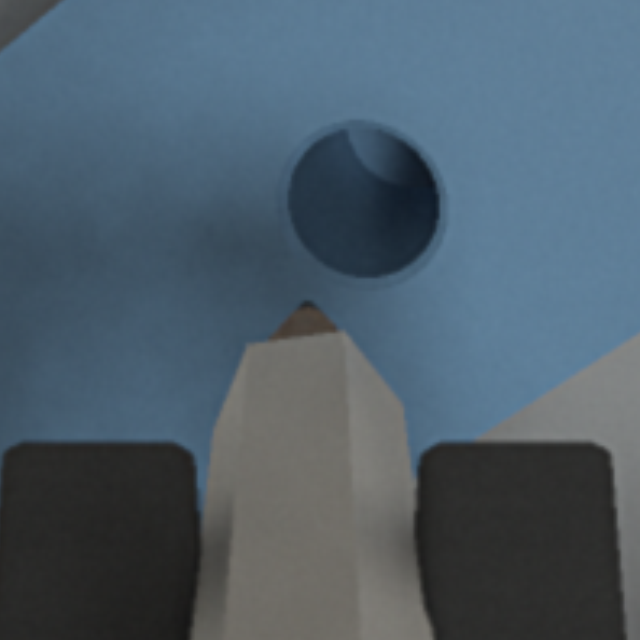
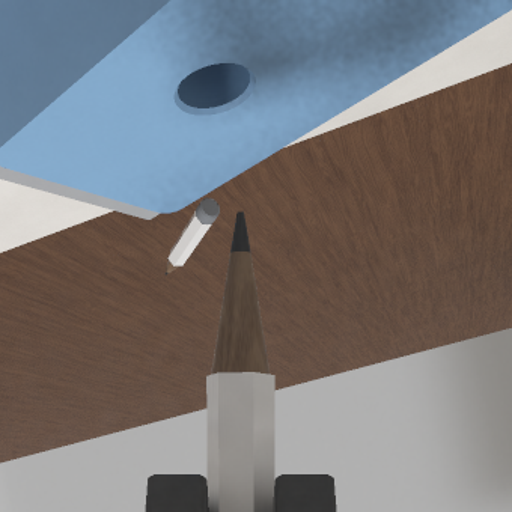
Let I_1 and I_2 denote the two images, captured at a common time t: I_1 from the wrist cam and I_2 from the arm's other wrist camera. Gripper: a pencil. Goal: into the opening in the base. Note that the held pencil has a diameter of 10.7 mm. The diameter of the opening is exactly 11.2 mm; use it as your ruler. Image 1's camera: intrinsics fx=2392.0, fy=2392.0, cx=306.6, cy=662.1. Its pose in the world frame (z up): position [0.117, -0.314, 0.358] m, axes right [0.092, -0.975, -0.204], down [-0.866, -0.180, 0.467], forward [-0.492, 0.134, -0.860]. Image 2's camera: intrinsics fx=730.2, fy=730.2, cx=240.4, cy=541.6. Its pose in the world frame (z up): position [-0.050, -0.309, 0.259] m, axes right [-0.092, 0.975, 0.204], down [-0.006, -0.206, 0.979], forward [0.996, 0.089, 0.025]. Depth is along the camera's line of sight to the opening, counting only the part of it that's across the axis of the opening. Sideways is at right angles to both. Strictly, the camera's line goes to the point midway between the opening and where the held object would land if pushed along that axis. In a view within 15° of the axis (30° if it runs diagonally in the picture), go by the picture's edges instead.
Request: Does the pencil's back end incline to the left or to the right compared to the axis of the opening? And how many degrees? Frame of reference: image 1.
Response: 7 degrees right
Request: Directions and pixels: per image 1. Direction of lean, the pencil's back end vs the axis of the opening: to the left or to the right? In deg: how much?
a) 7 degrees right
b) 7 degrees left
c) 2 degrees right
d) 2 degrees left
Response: a
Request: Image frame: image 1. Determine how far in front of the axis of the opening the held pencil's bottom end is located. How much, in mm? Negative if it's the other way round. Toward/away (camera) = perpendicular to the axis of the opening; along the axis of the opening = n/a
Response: -0.8
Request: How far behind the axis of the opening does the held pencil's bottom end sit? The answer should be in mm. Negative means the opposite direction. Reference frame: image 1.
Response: 0.8
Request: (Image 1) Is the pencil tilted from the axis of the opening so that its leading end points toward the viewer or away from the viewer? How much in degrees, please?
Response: 11 degrees away
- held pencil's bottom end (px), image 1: (307, 308)
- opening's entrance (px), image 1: (361, 206)
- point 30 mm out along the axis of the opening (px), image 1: (271, 355)
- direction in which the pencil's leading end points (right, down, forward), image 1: [0.00, -0.39, 0.92]
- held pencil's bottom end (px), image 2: (240, 212)
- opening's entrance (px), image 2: (215, 90)
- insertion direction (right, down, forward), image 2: [-0.20, -0.98, -0.02]
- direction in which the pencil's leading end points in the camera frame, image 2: [0.00, -0.99, -0.12]
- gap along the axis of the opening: 19.0 mm
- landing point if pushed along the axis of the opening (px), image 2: (214, 87)
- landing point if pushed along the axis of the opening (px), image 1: (361, 218)
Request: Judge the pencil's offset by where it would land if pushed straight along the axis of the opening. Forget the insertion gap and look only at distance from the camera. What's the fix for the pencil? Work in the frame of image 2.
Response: Move it away from the camera.
